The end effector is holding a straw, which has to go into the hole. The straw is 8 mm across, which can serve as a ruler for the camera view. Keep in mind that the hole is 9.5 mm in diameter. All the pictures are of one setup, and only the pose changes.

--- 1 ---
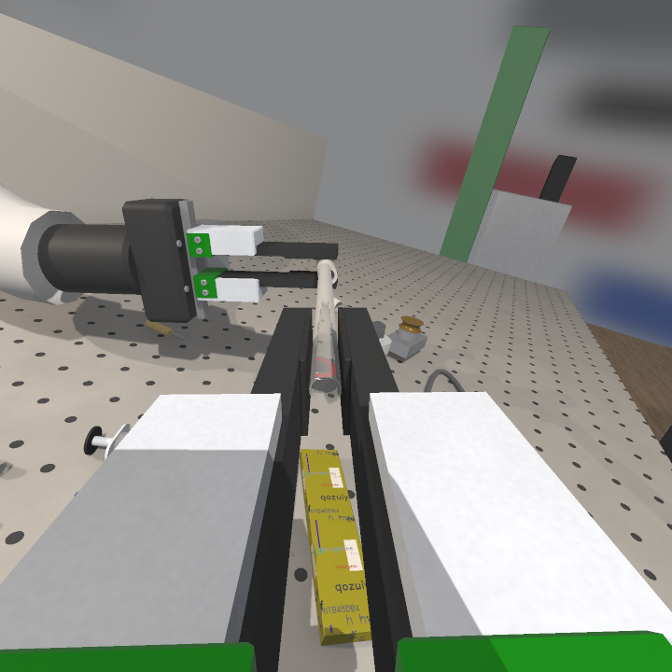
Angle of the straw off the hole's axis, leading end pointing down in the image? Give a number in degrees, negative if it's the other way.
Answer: 4
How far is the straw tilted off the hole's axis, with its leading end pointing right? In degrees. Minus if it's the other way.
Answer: 3
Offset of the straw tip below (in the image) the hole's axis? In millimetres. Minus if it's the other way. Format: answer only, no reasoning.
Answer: -5.5
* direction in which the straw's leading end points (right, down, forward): [-0.03, -0.35, 0.93]

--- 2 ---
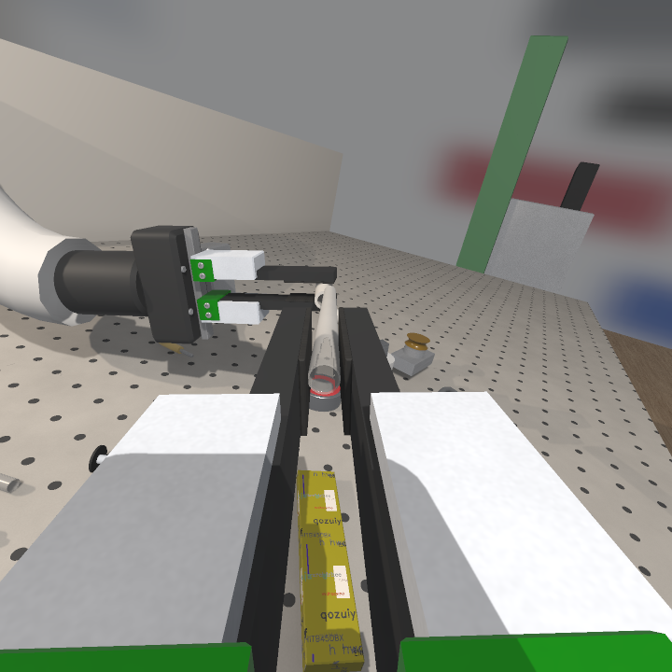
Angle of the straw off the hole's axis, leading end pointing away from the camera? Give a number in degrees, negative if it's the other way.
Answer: 9
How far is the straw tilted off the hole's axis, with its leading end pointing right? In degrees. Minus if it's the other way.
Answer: 1
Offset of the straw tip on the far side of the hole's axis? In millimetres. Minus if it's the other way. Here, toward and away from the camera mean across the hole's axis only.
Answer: -7.4
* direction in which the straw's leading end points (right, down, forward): [-0.01, -0.25, 0.97]

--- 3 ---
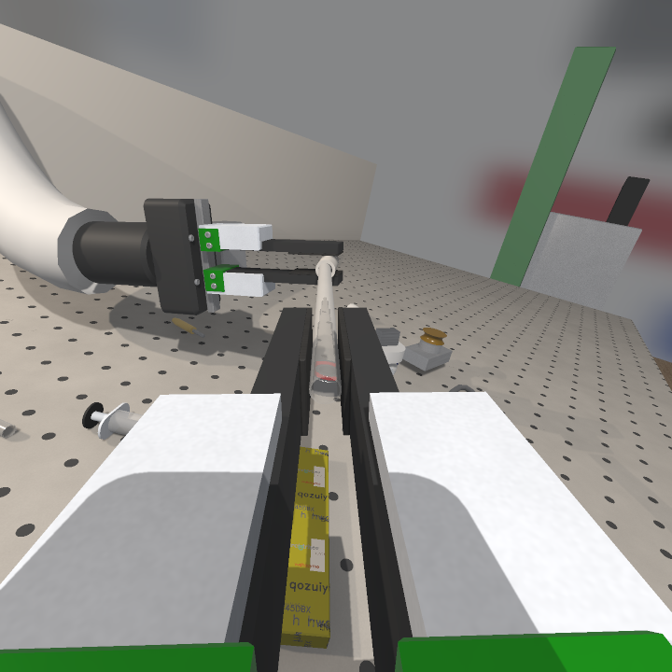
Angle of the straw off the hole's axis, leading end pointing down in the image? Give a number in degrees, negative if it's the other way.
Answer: 0
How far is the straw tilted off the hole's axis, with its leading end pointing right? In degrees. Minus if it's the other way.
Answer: -6
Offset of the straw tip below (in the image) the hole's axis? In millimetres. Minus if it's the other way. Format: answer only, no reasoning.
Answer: -1.4
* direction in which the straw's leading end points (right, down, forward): [-0.03, -0.35, 0.93]

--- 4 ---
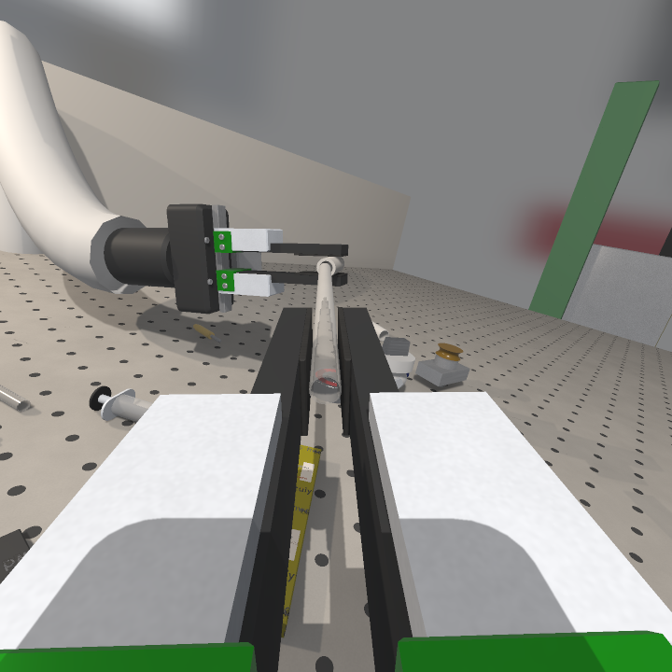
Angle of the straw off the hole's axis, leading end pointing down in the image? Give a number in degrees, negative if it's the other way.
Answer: -5
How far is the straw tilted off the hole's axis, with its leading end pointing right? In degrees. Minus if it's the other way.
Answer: -12
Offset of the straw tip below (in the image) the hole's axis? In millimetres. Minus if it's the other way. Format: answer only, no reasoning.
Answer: -0.2
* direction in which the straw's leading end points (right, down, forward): [-0.03, -0.35, 0.93]

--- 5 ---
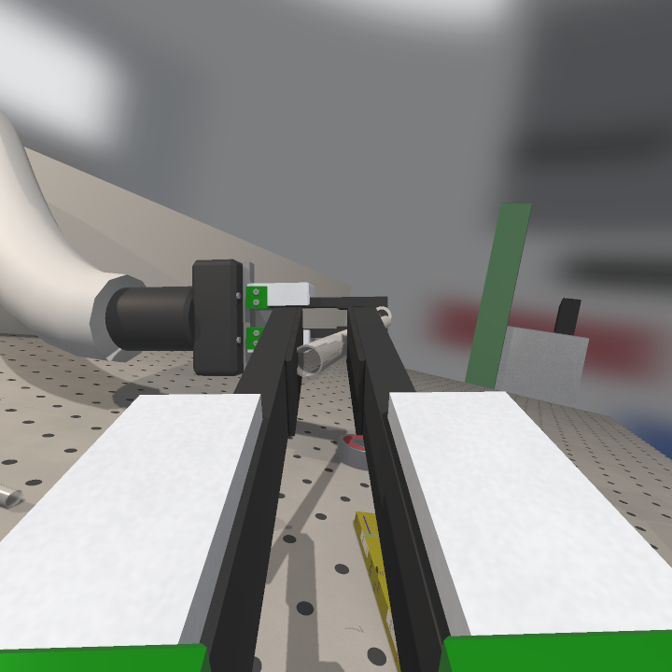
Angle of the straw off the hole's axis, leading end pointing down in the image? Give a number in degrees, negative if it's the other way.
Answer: -4
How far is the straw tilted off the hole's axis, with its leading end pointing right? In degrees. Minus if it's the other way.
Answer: 16
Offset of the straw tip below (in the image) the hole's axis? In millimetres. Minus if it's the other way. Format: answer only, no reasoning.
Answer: 4.0
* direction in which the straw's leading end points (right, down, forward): [0.25, -0.10, 0.96]

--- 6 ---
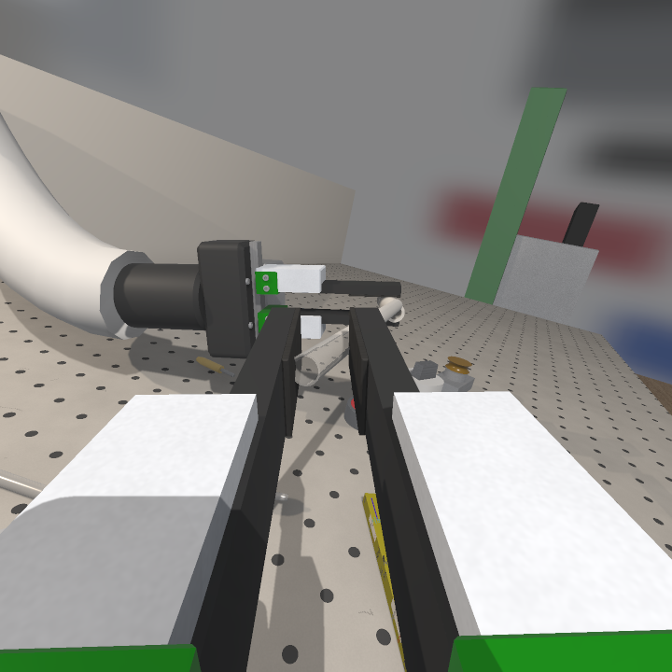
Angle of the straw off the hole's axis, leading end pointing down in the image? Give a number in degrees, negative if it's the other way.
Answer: 7
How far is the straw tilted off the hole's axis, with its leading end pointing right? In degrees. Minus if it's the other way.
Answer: 19
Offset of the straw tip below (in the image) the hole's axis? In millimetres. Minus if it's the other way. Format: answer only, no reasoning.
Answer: -6.2
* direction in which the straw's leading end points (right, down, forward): [0.29, -0.18, 0.94]

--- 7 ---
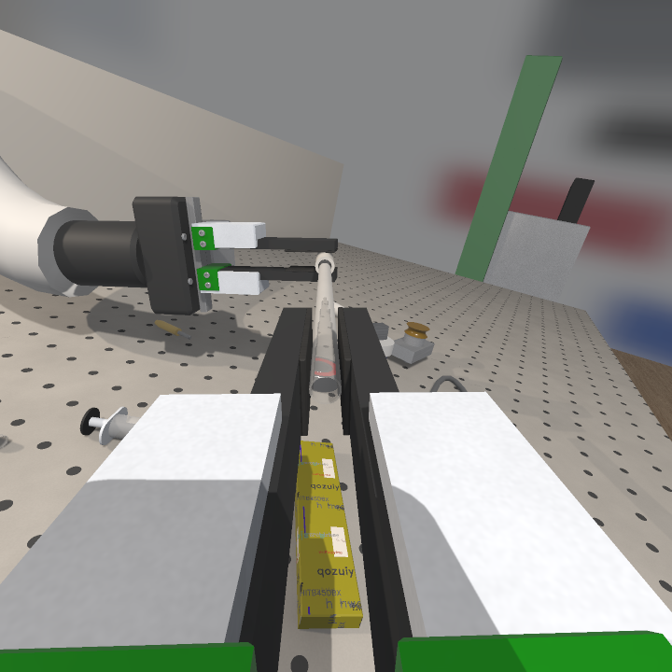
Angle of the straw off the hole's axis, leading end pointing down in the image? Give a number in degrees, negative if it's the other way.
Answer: 0
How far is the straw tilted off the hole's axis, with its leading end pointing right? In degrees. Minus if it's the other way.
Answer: 0
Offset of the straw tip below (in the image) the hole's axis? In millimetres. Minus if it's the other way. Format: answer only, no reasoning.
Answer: 0.0
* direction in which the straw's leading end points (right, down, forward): [-0.03, -0.35, 0.93]

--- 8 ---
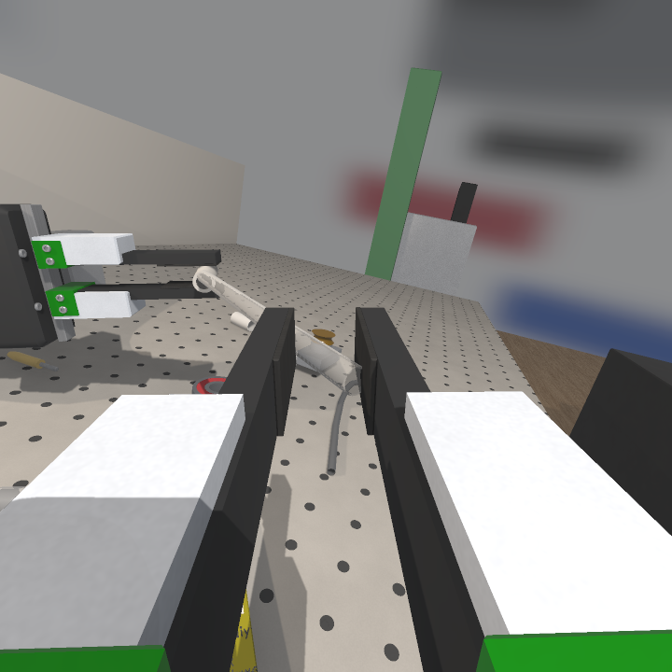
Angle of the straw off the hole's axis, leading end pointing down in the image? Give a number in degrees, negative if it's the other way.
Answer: 0
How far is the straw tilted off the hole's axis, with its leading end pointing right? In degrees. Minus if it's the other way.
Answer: -17
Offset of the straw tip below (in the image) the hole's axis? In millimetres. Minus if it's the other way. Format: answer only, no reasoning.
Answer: -3.9
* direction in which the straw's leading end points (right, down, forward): [-0.53, -0.29, 0.80]
